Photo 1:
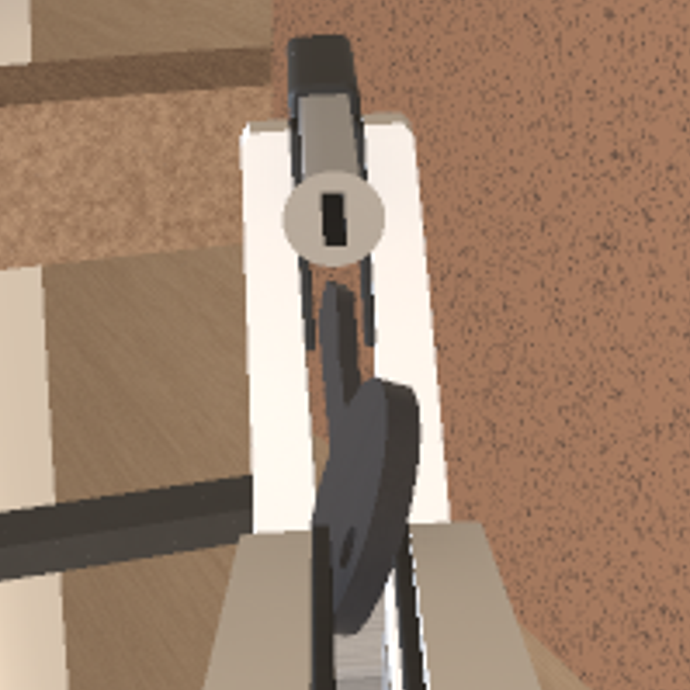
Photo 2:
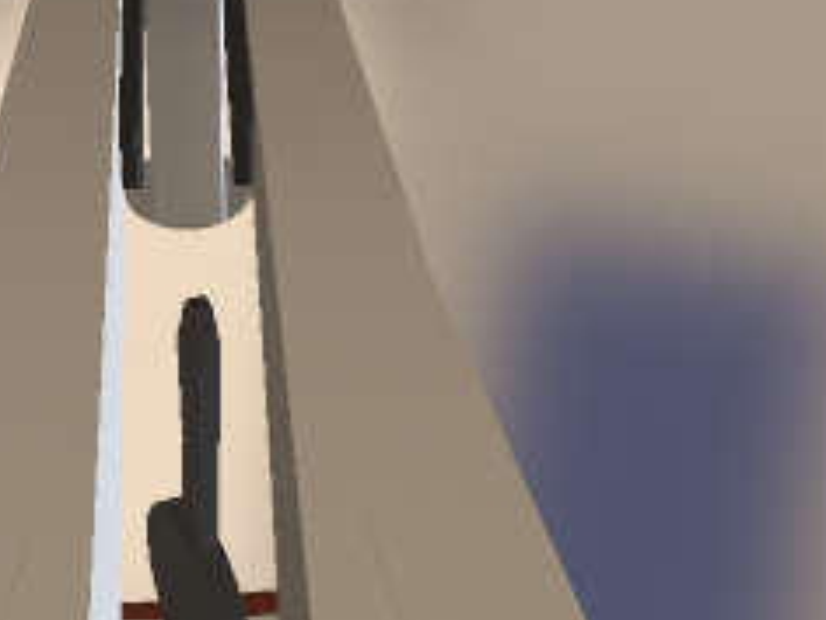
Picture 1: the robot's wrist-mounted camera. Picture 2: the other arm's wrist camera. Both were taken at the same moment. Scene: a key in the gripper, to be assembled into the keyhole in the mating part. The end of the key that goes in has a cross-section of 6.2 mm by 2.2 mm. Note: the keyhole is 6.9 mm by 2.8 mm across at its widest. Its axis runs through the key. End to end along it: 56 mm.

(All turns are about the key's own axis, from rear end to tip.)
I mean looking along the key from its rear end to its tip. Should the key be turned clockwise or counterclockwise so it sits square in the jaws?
Counterclockwise
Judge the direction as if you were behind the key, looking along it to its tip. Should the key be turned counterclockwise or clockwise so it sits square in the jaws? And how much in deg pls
Counterclockwise, 21.6°
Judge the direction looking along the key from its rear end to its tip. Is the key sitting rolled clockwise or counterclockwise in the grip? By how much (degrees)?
Clockwise, 21.6°
